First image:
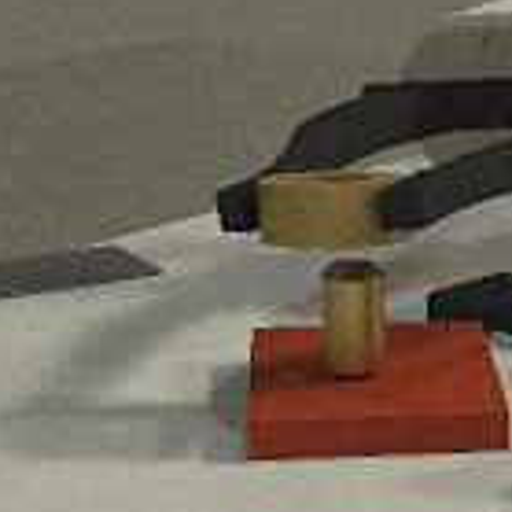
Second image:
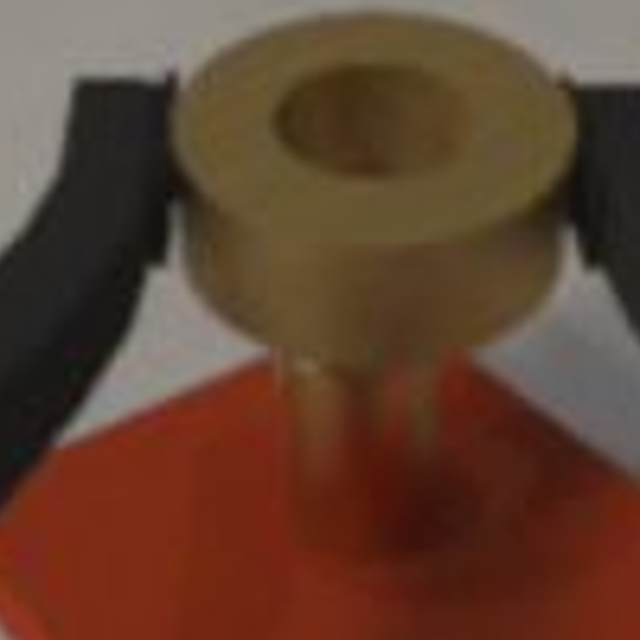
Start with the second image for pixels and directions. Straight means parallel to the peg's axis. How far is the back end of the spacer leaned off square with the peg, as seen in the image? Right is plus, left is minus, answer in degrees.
4°
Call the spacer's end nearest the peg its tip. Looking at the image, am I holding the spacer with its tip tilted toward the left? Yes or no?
Yes
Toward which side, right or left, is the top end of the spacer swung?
right
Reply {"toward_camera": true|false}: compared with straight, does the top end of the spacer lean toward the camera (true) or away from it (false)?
{"toward_camera": true}
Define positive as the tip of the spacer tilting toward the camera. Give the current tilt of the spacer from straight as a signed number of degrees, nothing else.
-6
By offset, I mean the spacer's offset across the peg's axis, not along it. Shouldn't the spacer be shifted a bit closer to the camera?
Yes
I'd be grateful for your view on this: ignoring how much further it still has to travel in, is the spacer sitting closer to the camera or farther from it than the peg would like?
farther
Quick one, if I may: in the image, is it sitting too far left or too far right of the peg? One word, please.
right
